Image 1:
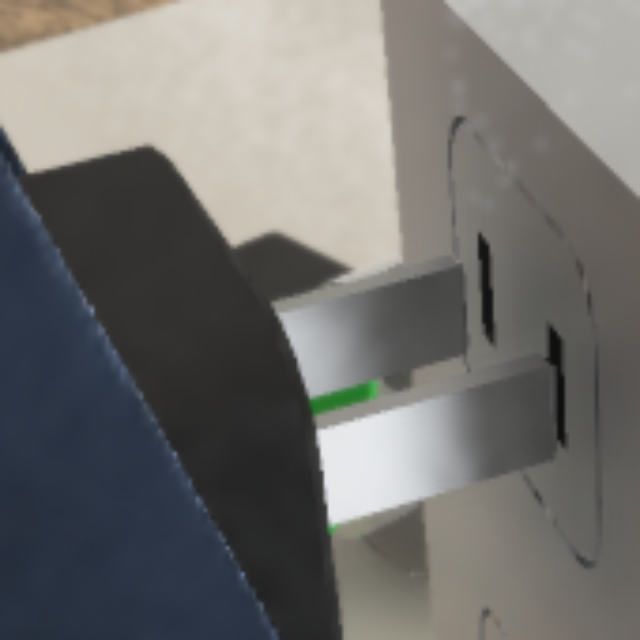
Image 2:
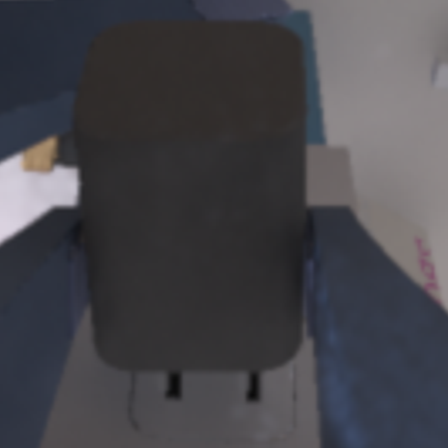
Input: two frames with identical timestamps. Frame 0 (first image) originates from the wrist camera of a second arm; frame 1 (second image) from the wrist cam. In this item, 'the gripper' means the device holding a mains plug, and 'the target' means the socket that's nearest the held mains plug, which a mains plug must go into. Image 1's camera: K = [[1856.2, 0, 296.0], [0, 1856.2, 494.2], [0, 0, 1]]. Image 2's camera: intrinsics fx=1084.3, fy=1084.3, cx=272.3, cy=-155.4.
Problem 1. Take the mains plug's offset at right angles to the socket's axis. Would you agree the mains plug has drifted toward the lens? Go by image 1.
Yes
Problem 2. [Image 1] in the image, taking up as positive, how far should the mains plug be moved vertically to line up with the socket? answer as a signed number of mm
+0.7 mm
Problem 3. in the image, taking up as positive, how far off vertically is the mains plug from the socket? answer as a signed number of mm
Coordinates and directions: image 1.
-0.7 mm
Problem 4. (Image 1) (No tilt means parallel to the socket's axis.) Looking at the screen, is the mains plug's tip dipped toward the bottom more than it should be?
No
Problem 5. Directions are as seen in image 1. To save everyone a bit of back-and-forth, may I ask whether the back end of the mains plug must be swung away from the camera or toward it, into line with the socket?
Away
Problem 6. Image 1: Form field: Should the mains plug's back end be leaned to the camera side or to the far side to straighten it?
The back end should be leaned 4° to the far side.
